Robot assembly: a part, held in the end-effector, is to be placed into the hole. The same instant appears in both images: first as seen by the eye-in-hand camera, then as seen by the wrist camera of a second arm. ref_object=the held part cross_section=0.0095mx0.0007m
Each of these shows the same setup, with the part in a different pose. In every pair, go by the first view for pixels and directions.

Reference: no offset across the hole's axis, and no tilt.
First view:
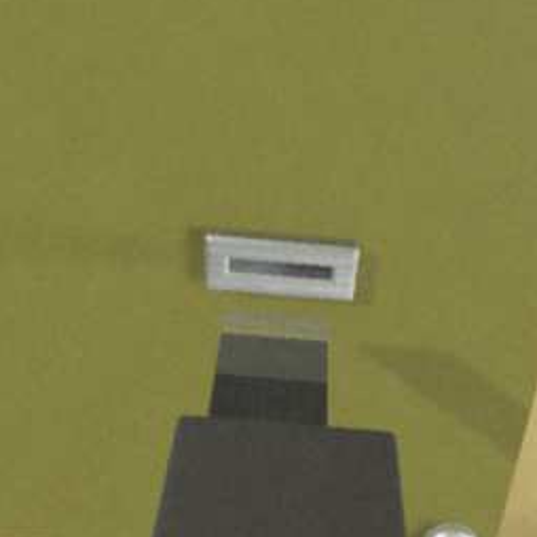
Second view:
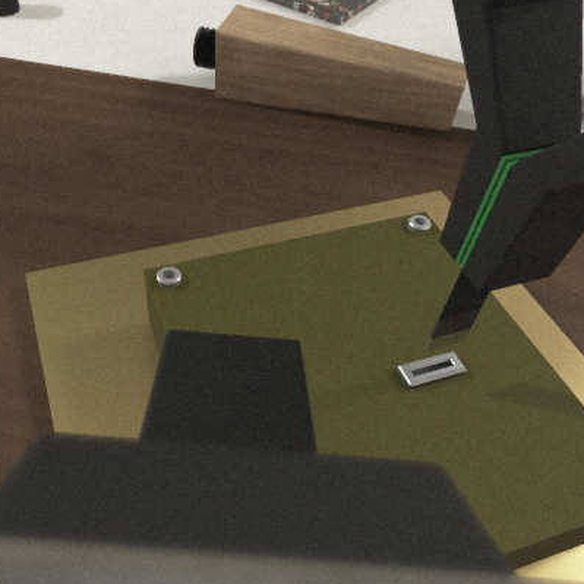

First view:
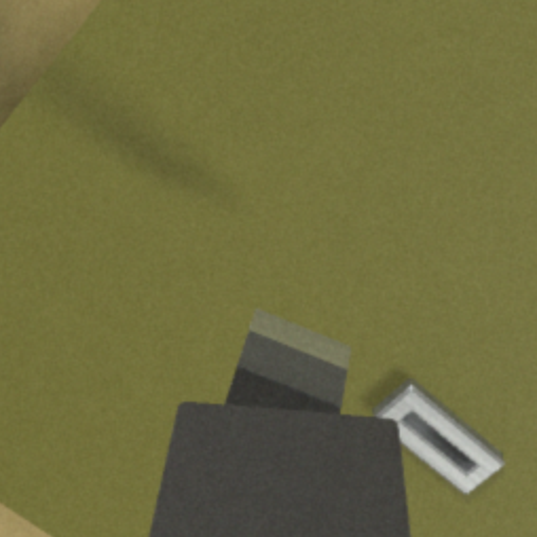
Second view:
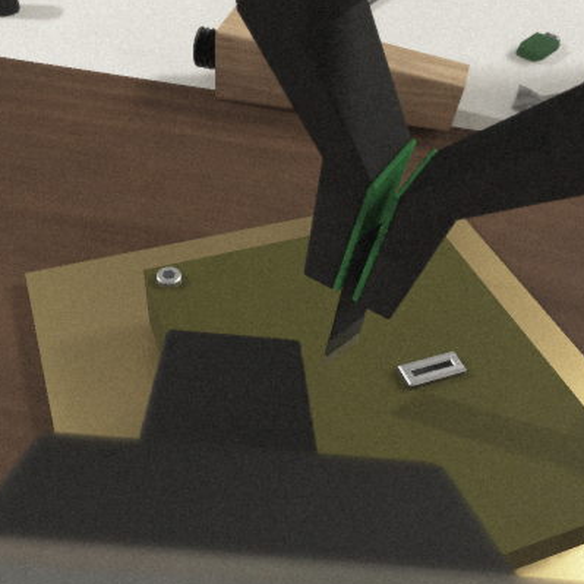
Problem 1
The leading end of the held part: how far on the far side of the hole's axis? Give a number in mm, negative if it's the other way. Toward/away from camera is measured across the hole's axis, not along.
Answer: -20.1

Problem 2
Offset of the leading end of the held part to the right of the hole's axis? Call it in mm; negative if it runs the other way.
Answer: -13.0

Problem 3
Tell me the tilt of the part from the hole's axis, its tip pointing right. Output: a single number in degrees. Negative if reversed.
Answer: 6

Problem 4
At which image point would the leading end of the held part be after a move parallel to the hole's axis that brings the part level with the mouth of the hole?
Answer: [305, 287]

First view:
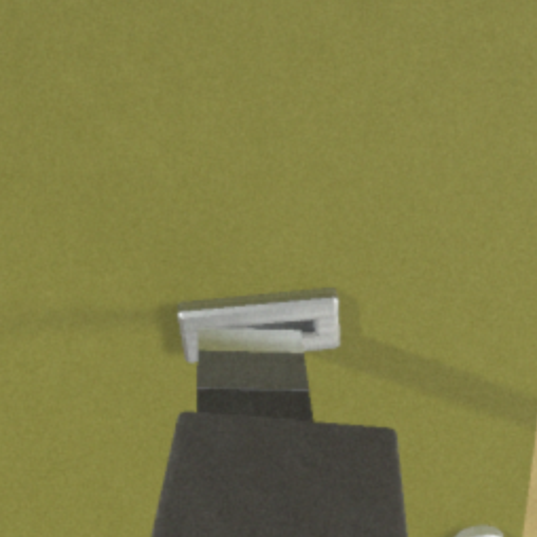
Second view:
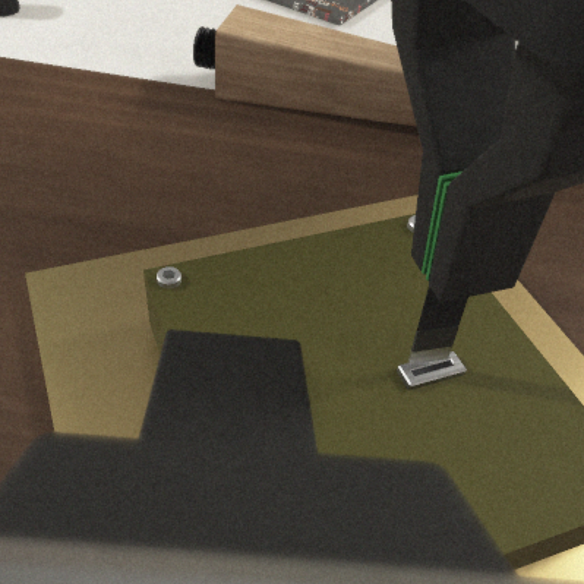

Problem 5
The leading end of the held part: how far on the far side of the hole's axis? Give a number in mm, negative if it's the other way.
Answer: -1.2

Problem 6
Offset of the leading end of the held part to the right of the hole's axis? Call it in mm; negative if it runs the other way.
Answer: -1.0

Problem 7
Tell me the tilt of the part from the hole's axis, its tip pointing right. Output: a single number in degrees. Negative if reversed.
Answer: 0

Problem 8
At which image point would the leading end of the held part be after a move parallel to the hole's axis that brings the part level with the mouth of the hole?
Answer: [248, 324]
